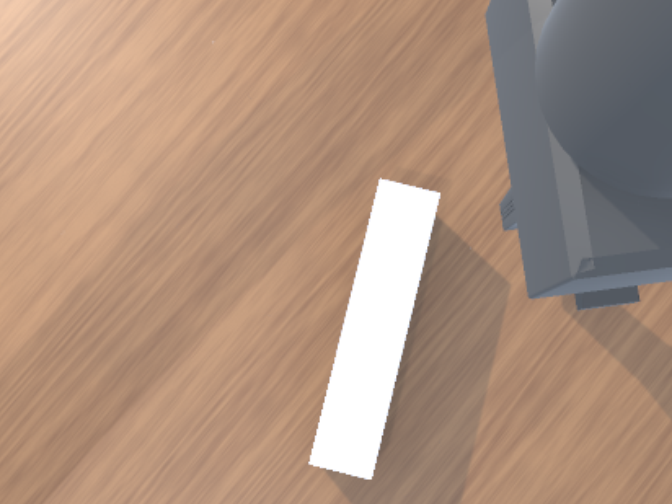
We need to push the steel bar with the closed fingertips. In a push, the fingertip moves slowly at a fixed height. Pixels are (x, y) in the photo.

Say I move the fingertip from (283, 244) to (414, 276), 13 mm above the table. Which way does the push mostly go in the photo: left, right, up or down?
right

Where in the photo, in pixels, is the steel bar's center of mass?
(374, 329)

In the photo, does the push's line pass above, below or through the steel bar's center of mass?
Above it

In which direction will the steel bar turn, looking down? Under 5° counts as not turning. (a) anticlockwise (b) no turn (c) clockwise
c
